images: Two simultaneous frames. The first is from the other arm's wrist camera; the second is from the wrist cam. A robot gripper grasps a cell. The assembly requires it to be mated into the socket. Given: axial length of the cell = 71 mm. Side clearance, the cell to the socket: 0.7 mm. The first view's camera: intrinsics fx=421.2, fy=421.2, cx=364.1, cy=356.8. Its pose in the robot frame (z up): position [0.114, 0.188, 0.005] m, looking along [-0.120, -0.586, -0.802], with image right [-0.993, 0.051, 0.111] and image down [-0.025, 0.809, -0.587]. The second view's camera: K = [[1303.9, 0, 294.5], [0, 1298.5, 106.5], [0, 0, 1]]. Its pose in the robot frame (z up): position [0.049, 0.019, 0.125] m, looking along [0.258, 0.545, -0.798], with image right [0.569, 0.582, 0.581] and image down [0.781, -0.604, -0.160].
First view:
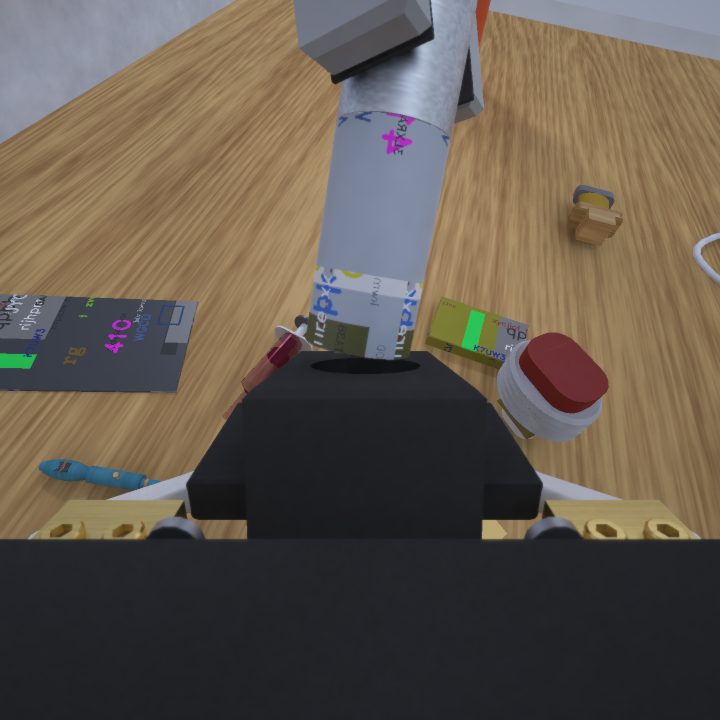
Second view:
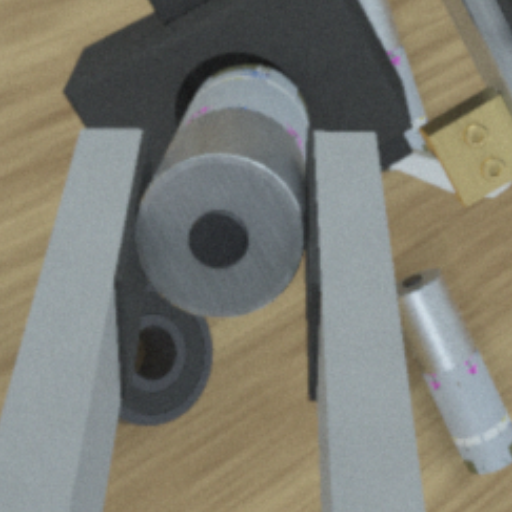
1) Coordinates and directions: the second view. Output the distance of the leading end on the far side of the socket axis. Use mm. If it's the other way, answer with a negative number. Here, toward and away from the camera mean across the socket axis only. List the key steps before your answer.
The second view: leading end at (248,123), socket at (238,111)
The first view: leading end at (357,347), socket at (365,364)
Let g be the gap along the axis, d the offset away from the second view's camera, and s the offset to the right in the second view
s ≈ 2.1 mm
In the second view it looks 1.8 mm out along the axis: 0.37 g + 0.93 d - 0.01 s = 1.8
In the first view it looks 3.4 mm out along the axis: 0.99 g + 0.08 d - 0.12 s = 3.4
Solving: g = 3.6 mm, d = 0.5 mm
Final answer: 0.5
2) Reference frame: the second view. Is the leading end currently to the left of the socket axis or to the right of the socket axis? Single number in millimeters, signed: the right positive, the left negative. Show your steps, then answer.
Leading end at (248,123), socket at (238,111)
Gap along the axis ≈ 3.7 mm
Pushed straight in, it lands at (249,115)
Its miss has a component of 11.9 px to the right
Scale that way ≈ 5.65 px/mm
Offset = 11.9 / 5.65 = 2.1 mm
Final answer: 2.1
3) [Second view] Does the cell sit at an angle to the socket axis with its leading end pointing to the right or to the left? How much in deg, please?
right, 2°
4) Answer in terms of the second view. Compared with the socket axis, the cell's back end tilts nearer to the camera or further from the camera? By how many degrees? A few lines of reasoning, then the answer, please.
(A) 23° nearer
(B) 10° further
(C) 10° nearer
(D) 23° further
If it were straight, the cell would be seen about 22° from end-on
It's seen about 12° from end-on
Its back end leans 22 - 12 = 10° nearer to the camera, so its leading end points further from the camera
Final answer: C
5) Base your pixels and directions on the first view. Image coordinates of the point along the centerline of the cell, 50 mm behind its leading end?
(402,74)
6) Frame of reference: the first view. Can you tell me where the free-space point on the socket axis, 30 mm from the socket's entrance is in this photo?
(365,213)
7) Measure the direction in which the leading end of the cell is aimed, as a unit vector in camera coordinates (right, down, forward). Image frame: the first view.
[-0.17, 0.97, 0.20]
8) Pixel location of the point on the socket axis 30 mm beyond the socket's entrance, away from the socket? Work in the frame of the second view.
(230,181)
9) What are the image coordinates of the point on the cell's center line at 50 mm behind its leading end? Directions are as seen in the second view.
(230,196)
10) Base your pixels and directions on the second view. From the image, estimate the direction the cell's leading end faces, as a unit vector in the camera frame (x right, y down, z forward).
[0.02, -0.19, 0.98]
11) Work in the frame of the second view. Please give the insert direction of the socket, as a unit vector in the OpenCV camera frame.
[0.00, -0.36, 0.93]
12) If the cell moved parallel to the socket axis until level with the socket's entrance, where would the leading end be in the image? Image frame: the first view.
(357,365)
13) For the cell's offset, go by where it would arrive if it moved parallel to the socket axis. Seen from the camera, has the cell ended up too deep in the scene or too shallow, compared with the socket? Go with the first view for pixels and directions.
Too shallow
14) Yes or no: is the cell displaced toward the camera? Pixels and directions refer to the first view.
Yes
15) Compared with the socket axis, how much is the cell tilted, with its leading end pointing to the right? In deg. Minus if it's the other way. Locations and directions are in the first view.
-9
